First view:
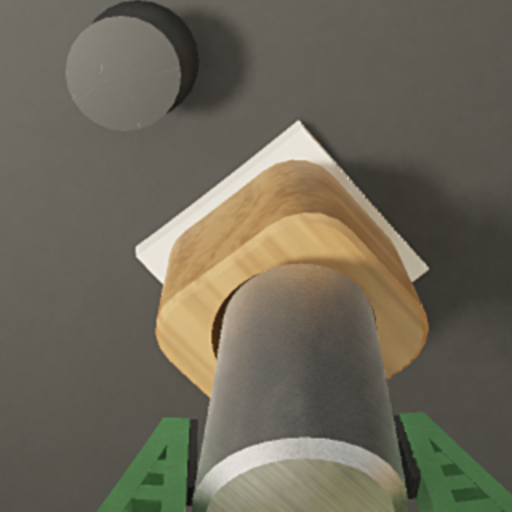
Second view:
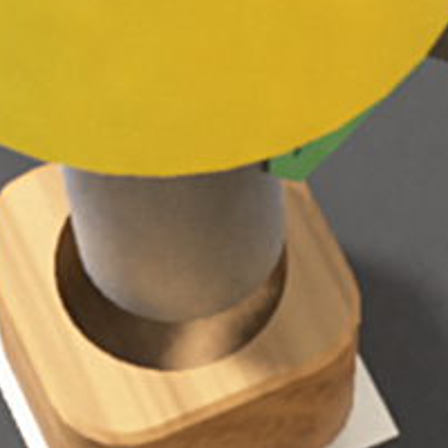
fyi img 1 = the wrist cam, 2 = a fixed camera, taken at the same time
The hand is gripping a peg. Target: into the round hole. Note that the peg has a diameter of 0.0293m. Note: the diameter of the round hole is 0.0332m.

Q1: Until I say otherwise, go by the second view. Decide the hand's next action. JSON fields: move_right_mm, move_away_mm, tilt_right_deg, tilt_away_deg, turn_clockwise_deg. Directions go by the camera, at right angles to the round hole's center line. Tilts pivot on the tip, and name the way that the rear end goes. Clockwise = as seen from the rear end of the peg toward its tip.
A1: {"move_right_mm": -1.9, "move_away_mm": -3.6, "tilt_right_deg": 3, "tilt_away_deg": -1, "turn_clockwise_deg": 0}
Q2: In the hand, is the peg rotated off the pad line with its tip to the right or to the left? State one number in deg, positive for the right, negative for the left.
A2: 5
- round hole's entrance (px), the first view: (294, 336)
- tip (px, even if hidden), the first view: (298, 323)
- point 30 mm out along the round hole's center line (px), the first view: (305, 424)
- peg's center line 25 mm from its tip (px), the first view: (299, 395)
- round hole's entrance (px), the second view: (170, 263)
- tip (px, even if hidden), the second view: (182, 233)
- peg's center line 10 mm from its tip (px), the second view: (176, 201)
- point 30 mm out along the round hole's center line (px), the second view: (165, 169)
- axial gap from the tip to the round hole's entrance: 1.8 mm
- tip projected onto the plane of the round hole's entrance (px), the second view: (182, 239)
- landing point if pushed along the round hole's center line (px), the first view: (298, 319)
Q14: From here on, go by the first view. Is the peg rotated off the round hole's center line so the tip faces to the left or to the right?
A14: right
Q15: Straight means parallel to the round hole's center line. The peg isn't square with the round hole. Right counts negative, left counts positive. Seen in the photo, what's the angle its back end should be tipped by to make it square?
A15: -3°
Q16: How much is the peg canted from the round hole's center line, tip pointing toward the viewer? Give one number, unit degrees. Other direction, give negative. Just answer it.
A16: -1
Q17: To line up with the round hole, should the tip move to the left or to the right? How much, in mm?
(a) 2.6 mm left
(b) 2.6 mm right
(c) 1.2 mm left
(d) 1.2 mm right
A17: c
